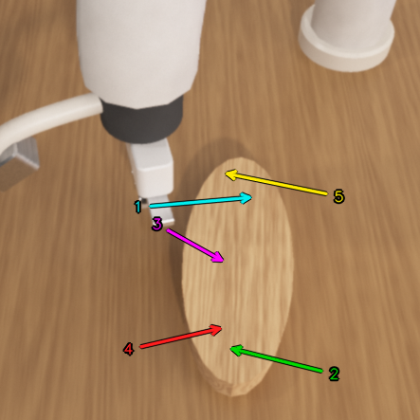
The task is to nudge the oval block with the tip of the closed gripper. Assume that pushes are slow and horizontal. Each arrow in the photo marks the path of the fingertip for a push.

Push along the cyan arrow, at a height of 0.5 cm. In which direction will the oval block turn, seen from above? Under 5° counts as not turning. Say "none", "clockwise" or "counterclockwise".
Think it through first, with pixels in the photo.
The push goes from (150, 206) to (249, 197).
In the photo, it goes mostly right.
The center of mass is at (236, 266). Projected to the push's height, it's at (235, 271).
The push's line passes above the center of mass.
Pushing right, above the center of mass, turns it clockwise.
Answer: clockwise
